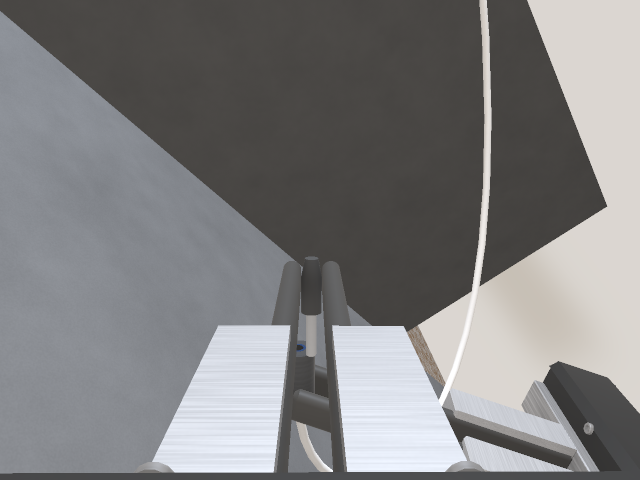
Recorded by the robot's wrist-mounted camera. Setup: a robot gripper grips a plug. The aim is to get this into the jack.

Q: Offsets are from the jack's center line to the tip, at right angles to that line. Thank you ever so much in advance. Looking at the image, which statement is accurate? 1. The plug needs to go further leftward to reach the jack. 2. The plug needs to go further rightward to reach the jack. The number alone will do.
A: 1
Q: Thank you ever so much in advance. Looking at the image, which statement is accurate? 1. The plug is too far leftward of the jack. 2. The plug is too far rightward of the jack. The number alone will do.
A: 2
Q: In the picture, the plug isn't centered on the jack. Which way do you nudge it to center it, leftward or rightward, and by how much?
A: Leftward, 5.2 mm
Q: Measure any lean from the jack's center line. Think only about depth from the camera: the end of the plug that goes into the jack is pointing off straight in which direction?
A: Toward the camera
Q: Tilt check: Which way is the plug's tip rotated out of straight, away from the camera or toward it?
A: The tip is rotated 2.4° toward the camera.
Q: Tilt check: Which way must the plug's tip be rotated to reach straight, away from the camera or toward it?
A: The tip must be rotated 2.4° away from the camera.
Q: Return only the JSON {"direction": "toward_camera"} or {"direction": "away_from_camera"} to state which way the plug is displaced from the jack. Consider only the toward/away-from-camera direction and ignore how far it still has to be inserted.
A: {"direction": "toward_camera"}
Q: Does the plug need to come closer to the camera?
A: No.
